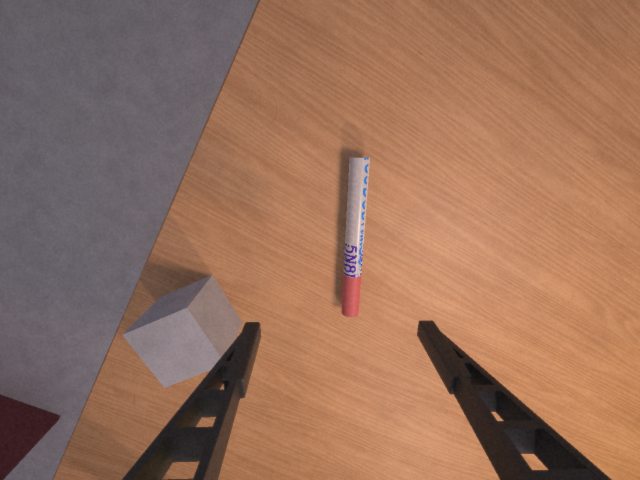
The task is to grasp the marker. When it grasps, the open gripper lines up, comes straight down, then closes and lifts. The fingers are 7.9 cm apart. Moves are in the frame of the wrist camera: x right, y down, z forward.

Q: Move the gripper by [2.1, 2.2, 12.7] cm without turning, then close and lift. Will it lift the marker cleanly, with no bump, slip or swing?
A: Yes.
